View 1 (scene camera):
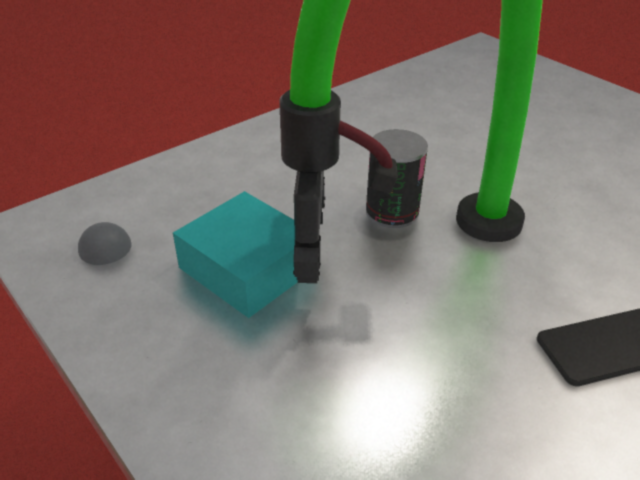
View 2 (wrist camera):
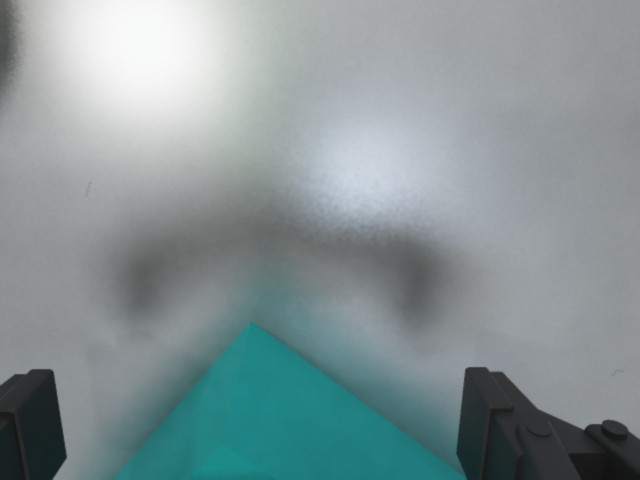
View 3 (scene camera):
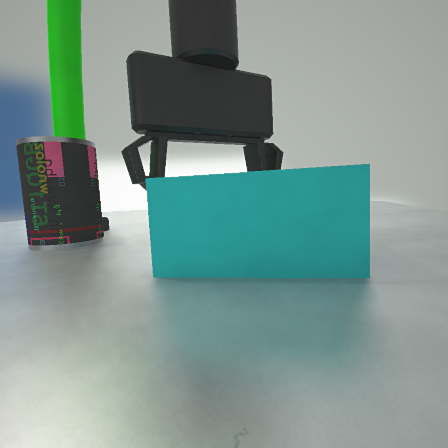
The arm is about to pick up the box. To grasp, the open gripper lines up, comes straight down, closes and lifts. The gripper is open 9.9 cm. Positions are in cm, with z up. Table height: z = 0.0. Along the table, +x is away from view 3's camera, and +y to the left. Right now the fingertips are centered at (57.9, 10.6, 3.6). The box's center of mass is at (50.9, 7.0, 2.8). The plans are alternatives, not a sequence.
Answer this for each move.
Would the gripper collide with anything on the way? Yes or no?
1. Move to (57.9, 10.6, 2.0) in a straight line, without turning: No
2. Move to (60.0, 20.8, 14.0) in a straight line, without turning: No
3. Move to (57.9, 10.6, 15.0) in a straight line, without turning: No
